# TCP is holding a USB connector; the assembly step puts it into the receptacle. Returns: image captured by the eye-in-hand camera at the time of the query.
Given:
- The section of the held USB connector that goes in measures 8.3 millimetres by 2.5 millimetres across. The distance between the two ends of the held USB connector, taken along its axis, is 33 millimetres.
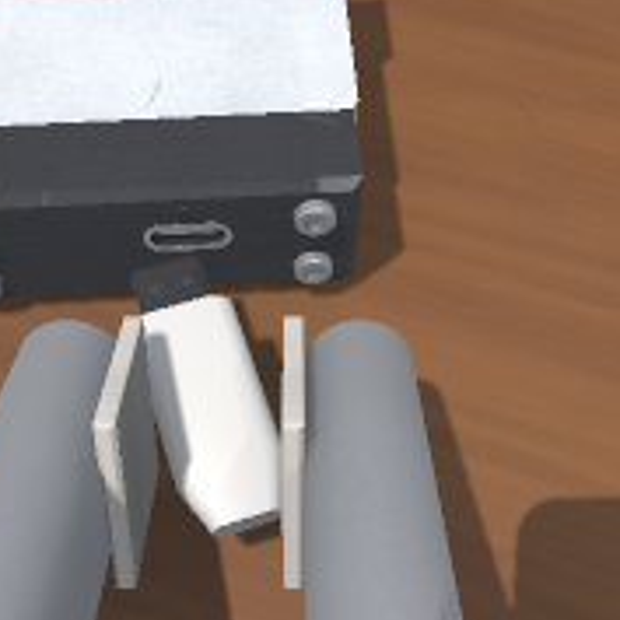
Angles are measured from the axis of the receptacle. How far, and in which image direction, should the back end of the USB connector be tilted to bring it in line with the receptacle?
15° to the left

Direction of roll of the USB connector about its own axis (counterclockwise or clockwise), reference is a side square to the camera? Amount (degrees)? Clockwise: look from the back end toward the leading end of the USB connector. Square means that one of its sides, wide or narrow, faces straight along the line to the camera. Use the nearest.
4 degrees clockwise

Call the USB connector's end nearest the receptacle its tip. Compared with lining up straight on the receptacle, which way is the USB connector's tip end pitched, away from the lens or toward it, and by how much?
Toward the lens, 4°

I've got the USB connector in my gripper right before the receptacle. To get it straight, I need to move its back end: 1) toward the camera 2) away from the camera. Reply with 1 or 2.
1

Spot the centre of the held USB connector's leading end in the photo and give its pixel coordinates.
[164, 267]

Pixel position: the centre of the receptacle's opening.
[188, 237]

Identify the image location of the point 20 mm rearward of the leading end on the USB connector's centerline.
[213, 418]

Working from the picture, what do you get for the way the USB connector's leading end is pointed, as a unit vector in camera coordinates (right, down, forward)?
[-0.32, -0.88, 0.36]

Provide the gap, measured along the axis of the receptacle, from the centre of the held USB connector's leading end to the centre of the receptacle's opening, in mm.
4

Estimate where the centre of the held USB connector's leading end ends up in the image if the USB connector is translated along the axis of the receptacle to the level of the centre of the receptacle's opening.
[164, 239]

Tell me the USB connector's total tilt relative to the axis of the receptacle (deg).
16
